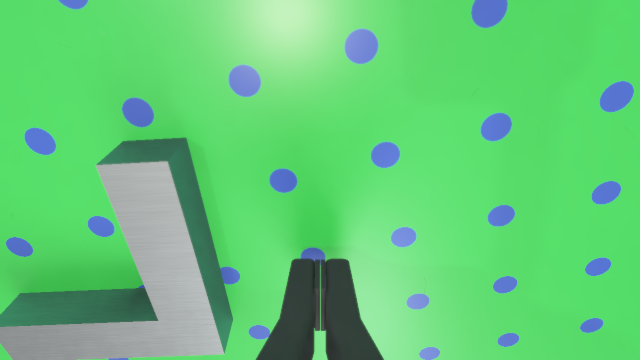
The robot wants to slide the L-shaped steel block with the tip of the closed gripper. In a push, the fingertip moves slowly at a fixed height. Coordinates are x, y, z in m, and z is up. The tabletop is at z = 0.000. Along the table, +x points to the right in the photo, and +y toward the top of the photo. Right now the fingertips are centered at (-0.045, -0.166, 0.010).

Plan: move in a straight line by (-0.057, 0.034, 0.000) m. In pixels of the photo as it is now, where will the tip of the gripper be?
(144, 202)

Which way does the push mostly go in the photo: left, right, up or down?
left

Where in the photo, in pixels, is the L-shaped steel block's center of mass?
(140, 288)

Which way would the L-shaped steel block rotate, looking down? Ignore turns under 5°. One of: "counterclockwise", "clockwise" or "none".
counterclockwise

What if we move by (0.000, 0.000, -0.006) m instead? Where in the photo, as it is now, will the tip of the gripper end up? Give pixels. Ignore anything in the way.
(320, 268)
